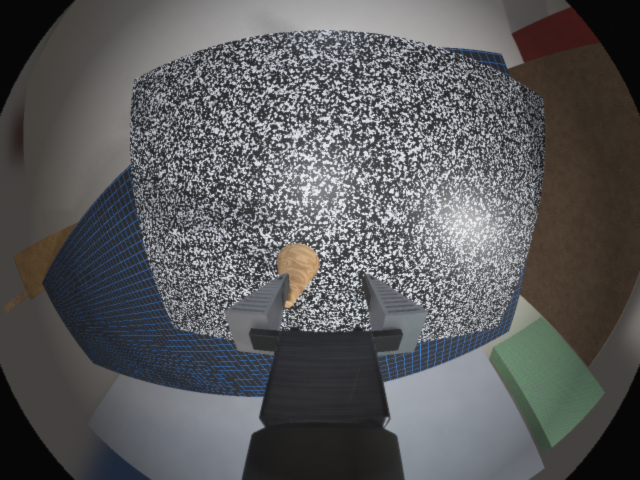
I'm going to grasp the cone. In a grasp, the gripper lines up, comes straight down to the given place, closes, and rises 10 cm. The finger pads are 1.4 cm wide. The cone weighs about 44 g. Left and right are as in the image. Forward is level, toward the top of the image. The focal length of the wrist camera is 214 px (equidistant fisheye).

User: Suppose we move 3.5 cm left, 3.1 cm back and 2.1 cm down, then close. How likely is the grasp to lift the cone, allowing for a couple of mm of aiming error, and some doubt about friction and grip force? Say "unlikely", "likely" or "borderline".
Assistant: likely

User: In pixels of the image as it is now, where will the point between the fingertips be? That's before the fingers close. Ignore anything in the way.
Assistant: (291, 295)
